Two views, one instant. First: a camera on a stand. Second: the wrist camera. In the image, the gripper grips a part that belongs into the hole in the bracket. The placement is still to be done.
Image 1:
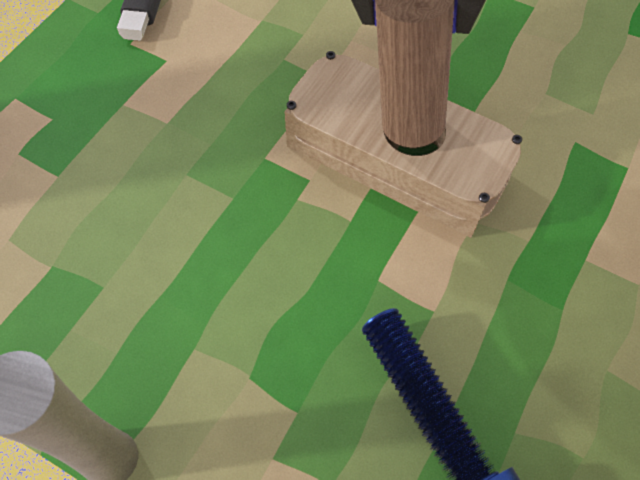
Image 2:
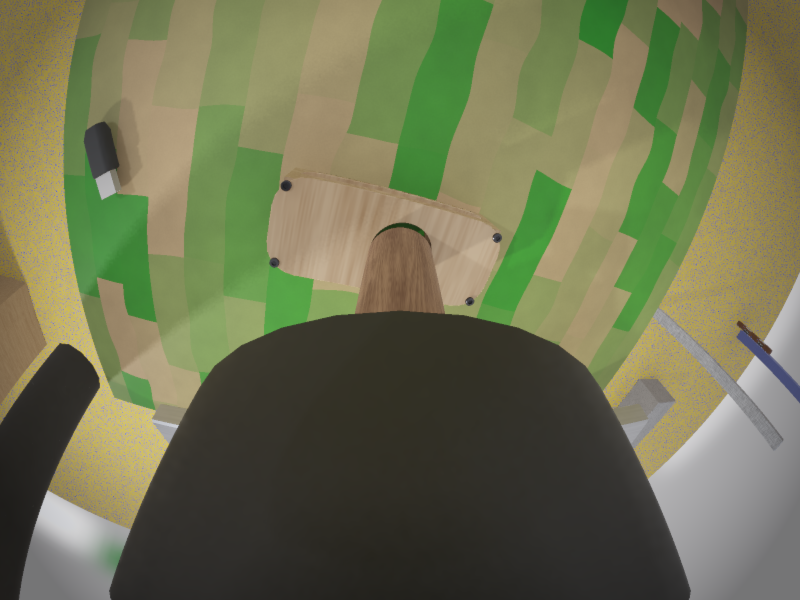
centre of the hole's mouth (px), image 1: [414, 130]
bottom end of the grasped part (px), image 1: [413, 122]
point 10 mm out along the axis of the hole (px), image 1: [417, 117]
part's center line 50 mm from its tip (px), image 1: [414, 45]
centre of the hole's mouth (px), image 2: [401, 252]
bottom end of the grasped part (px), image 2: [399, 258]
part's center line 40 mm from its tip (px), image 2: [399, 302]
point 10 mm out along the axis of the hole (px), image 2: [403, 260]
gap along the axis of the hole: 6.4 mm
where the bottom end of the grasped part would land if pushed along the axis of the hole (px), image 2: [398, 253]
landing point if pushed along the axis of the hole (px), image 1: [412, 130]
